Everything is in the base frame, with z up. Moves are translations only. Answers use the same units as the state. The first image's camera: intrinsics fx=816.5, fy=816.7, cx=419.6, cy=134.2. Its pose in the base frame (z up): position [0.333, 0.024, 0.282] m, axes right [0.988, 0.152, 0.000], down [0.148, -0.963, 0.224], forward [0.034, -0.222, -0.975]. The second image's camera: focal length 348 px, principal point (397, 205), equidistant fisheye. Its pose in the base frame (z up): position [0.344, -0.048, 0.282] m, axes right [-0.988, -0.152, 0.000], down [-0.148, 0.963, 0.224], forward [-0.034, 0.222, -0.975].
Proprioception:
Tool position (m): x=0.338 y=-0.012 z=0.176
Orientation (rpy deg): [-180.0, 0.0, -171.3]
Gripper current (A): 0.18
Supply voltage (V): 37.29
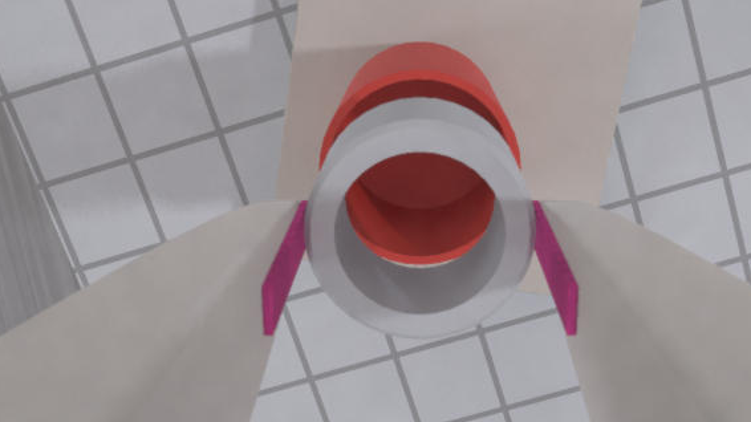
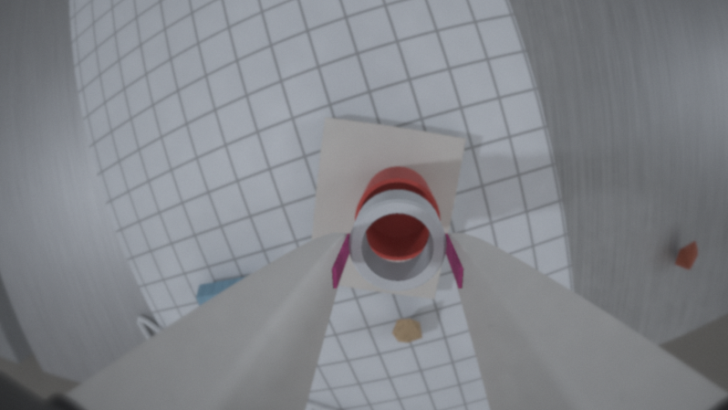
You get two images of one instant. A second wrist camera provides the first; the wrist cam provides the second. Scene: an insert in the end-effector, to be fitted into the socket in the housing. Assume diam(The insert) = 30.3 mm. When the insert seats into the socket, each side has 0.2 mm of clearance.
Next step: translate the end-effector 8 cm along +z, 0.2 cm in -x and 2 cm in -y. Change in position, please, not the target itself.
x=-0.002 y=-0.020 z=0.080
